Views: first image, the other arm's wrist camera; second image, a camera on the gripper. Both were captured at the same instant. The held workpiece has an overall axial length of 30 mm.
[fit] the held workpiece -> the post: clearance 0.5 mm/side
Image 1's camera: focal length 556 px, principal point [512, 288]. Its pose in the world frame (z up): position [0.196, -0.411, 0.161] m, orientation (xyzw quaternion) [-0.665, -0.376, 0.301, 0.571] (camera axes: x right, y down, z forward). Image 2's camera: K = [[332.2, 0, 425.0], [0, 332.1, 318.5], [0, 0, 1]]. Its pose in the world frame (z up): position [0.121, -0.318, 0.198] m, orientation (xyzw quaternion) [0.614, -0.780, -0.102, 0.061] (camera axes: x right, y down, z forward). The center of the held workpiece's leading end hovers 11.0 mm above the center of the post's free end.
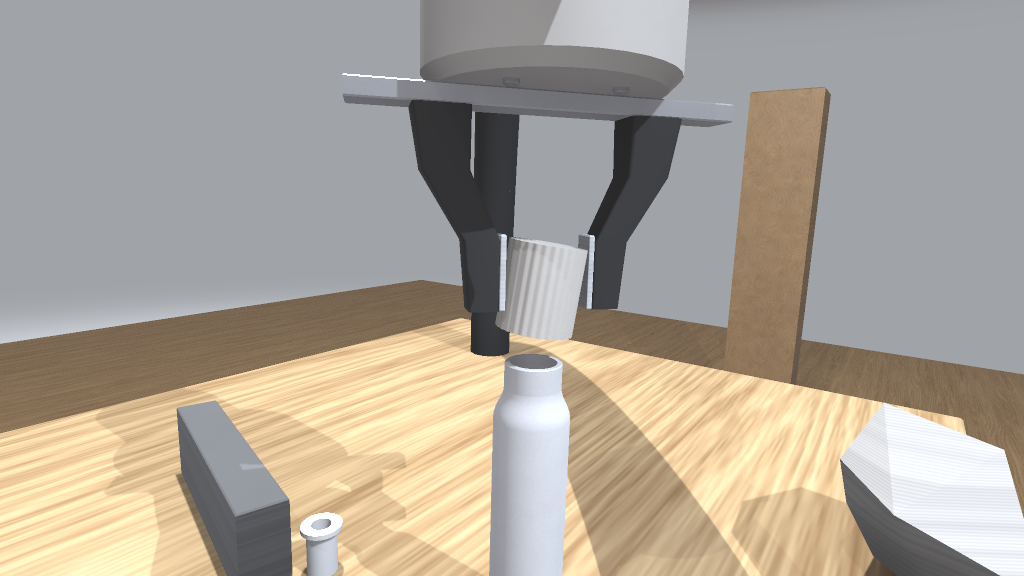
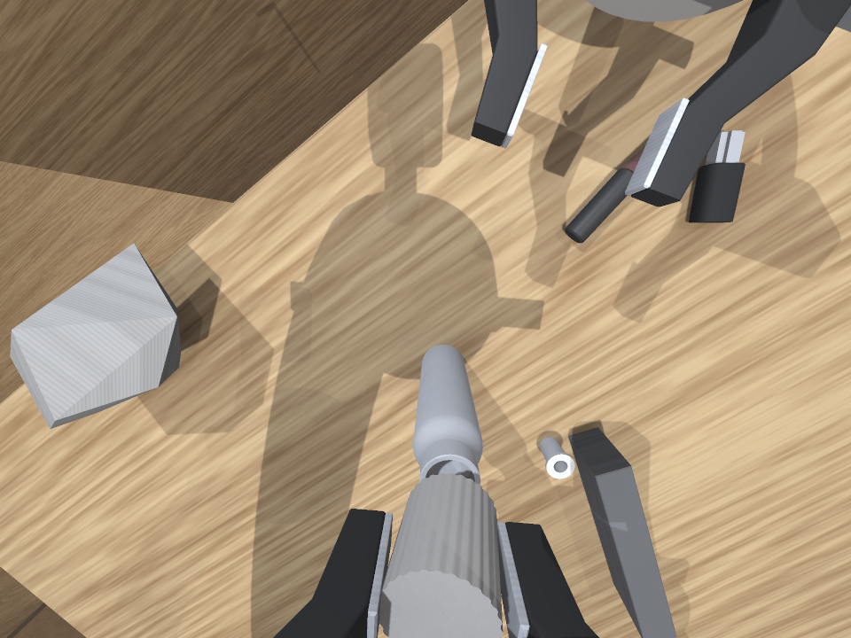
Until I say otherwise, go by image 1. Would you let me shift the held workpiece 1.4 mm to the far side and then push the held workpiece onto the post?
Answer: Not yet. That move goes the wrong way. Tilt the held workpiece's rear end 8° left, pivoting on its leading end. Shift the held workpiece 1.4 mm to the near side. Then push it straight on.
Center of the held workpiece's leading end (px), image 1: [533, 329]
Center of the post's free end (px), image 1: [533, 361]
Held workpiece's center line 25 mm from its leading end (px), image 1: [546, 257]
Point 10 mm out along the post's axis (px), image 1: [534, 333]
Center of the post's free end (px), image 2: [449, 481]
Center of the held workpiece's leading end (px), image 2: [451, 512]
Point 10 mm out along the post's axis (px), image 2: [451, 505]
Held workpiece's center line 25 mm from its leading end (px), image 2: [440, 598]
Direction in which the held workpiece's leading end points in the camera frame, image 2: [0.17, -0.21, 0.96]
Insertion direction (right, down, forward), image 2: [0.03, -0.23, 0.97]
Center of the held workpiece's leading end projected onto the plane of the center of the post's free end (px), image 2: [449, 485]
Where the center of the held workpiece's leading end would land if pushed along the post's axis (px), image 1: [532, 360]
